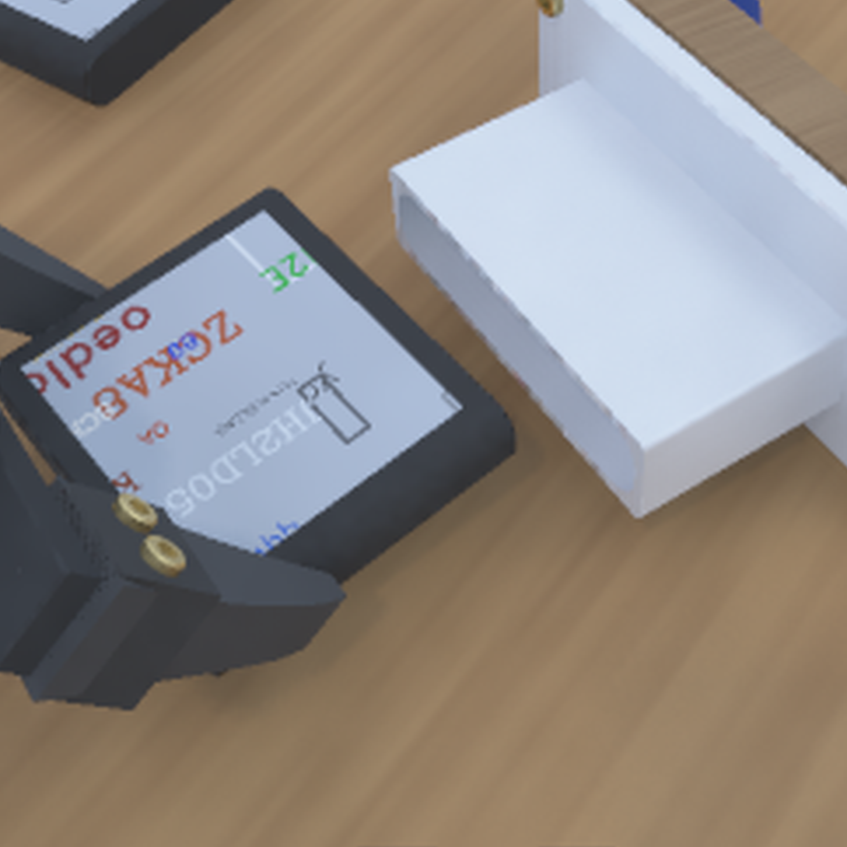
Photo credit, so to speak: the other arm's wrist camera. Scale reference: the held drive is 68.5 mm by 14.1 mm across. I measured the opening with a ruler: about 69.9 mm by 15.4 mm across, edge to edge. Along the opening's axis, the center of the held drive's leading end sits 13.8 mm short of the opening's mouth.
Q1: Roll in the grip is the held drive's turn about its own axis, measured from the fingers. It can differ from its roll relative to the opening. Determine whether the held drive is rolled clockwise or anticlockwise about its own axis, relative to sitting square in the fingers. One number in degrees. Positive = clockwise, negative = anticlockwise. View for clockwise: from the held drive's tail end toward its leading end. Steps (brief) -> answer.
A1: Across its leading end, its midline runs from (273, 201) to (516, 438)
Square in the fingers, that would run from (279, 218) to (513, 422)
So it's rolled about 8° clockwise
Answer: +8
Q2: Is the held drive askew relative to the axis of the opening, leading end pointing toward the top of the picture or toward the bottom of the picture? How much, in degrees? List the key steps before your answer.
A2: Leading end at (387, 312)
50 mm back along its center line: (139, 485)
If it were straight, that would be at (116, 448)
The difference has a component of 42.8 px toward the bottom of the picture
At about 6.3 px/mm, that's 42.8 / 6.3 = 6.8 mm
Its tail end leans asin(6.8 / 50) = 8° that way, so its leading end points toward the top of the picture
Answer: 8 deg up
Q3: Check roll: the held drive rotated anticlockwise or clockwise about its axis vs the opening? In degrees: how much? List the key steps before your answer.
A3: Across its leading end, its midline runs from (273, 201) to (516, 438)
Matched to the opening, that would run from (275, 207) to (515, 433)
So it's rolled about 3° clockwise
Answer: 3 deg clockwise
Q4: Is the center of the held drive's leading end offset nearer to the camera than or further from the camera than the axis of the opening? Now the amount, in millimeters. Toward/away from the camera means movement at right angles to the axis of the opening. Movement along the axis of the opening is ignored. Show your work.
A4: Leading end at (387, 312), opening at (507, 334)
Gap along the axis ≈ 13.8 mm
Pushed straight in, it lands at (456, 277)
Its miss has a component of 20.3 px further from the camera
Scale that way ≈ 2.0 px/mm
Offset = 20.3 / 2.0 = 10.2 mm
Answer: 10.2 mm further
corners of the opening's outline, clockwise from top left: (396, 180), (636, 447), (632, 505), (402, 241)
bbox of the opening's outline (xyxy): [396, 180, 636, 505]
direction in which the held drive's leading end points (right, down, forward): [0.77, -0.55, 0.32]
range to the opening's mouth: 25.5 cm
